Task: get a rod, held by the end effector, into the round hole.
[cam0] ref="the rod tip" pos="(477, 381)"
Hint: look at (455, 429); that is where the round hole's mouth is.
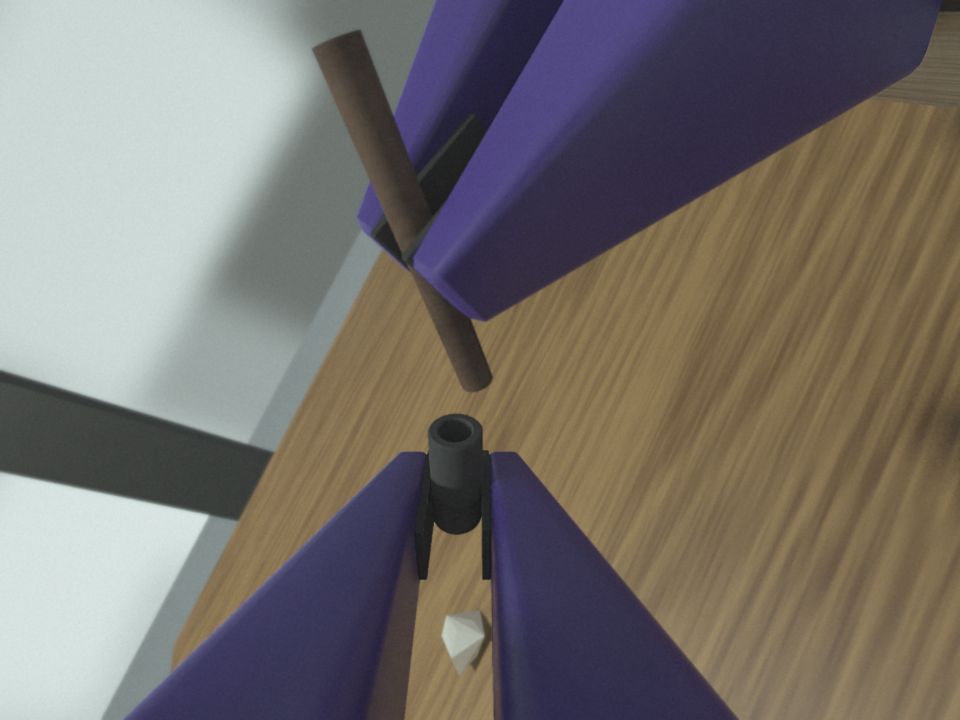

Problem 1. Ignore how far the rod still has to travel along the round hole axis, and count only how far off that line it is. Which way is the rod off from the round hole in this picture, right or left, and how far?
Right, 3.9 mm
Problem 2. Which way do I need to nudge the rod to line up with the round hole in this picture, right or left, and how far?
Left, 3.9 mm
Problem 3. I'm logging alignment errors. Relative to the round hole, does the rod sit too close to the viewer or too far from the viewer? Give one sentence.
It sits too far from the viewer.
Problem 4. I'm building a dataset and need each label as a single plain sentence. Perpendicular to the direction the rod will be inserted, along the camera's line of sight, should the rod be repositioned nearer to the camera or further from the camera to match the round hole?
It should be repositioned nearer to the camera.
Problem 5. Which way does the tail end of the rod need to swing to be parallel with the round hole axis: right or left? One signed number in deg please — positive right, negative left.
18
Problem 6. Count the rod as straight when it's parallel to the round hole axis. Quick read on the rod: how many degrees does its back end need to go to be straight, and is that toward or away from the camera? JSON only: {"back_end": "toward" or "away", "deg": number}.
{"back_end": "away", "deg": 4}
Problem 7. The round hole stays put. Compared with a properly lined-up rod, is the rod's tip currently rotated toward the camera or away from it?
The tip is rotated 4° away from the camera.
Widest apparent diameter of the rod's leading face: 33 px
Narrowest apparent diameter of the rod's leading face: 20 px
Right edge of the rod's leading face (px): (492, 376)
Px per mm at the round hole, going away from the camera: 3.7
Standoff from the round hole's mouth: 8.5 mm
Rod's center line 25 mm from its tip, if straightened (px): (478, 238)
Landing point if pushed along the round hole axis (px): (476, 418)
